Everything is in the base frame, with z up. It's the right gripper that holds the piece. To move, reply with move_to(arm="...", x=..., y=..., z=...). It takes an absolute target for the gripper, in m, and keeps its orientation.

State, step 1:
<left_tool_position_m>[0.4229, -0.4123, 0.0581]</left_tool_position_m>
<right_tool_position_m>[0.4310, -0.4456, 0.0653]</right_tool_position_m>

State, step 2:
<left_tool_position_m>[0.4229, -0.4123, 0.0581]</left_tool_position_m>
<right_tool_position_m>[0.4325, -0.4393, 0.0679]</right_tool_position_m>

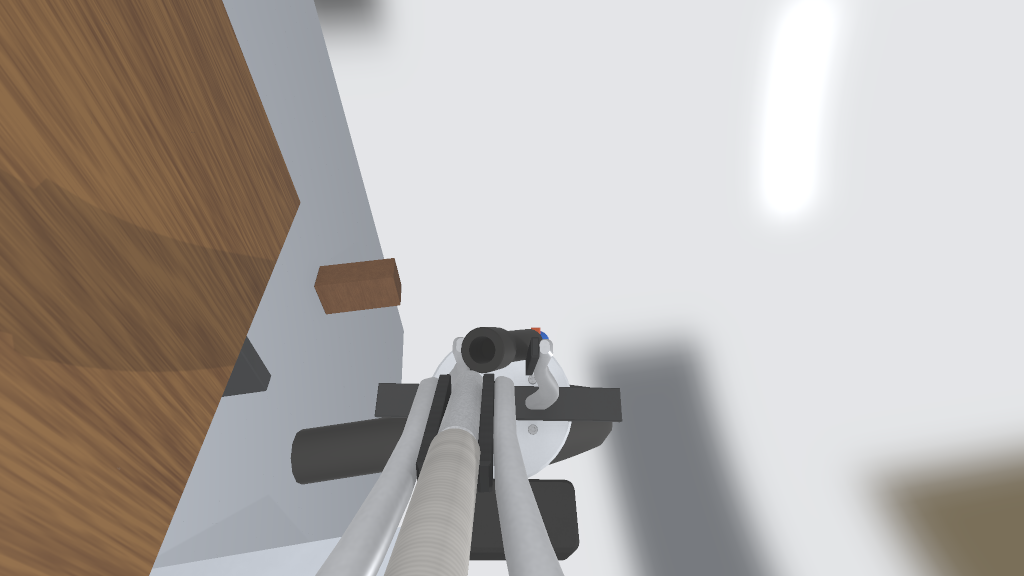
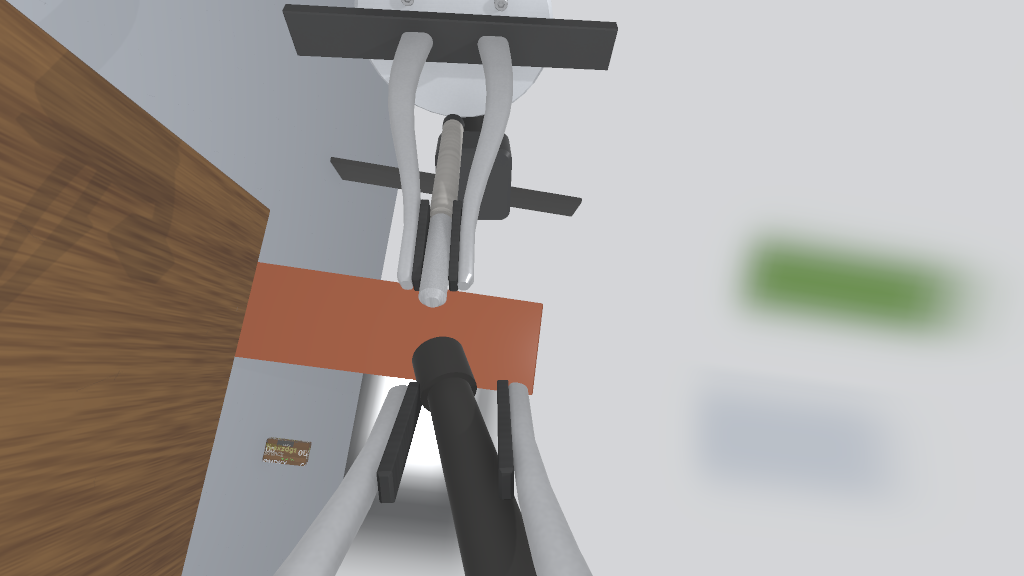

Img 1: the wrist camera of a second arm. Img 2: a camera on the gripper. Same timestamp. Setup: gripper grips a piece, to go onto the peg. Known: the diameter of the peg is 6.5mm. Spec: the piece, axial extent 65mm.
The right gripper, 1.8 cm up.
move_to(arm="right", x=0.4325, y=-0.4393, z=0.0859)
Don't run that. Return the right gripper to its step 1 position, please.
move_to(arm="right", x=0.4310, y=-0.4456, z=0.0653)
